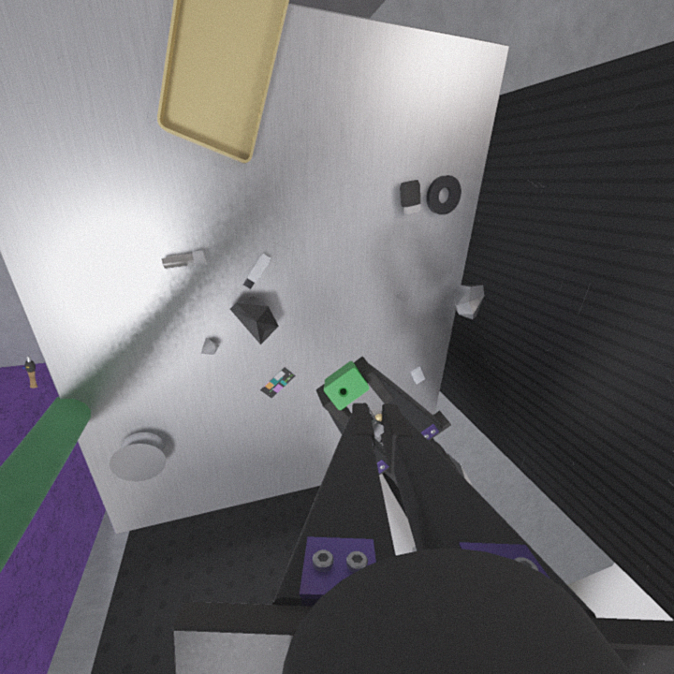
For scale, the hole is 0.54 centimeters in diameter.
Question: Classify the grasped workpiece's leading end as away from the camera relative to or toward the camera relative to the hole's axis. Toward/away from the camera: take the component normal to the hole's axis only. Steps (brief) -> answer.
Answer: Leading end at [364, 405], hole at [343, 392]
Gap along the axis ≈ 19.7 mm
Pushed straight in, it lands at [360, 396]
Its miss has a component of 8.7 px away from the camera
Scale that way ≈ 1.33 px/mm
Offset = 8.7 / 1.33 = 6.5 mm
Answer: away
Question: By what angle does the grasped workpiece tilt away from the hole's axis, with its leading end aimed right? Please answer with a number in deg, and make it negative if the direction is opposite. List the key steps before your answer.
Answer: Leading end at [364, 405]
30 mm back along its center line: [373, 423]
If it were straight, that would be at [370, 423]
The difference has a component of 3.4 px right
At about 1.75 px/mm, that's 3.4 / 1.75 = 1.9 mm
Its back end leans asin(1.9 / 30) = 4° that way, so its leading end points left
Answer: -4
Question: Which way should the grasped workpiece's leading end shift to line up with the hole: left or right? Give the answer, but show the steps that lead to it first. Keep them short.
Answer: Leading end at [364, 405], hole at [343, 392]
Gap along the axis ≈ 19.7 mm
Pushed straight in, it lands at [360, 396]
Its miss has a component of 15.7 px right
Scale that way ≈ 1.38 px/mm
Offset = 15.7 / 1.38 = 11.4 mm
Answer: left
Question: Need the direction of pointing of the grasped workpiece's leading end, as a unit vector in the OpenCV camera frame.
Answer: [-0.10, -0.13, 0.99]
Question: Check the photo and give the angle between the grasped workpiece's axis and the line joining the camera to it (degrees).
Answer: 22°
